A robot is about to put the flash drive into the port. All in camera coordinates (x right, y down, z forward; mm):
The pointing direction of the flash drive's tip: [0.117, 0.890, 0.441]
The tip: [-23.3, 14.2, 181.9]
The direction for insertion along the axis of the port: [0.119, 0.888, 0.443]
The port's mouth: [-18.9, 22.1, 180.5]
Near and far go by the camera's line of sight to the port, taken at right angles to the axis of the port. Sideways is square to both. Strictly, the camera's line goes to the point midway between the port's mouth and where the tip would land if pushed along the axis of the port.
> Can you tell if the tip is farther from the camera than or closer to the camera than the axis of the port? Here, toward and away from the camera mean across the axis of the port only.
Farther
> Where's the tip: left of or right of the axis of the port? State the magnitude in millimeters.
Left, 2 mm
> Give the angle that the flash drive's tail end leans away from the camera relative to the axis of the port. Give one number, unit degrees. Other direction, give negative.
0
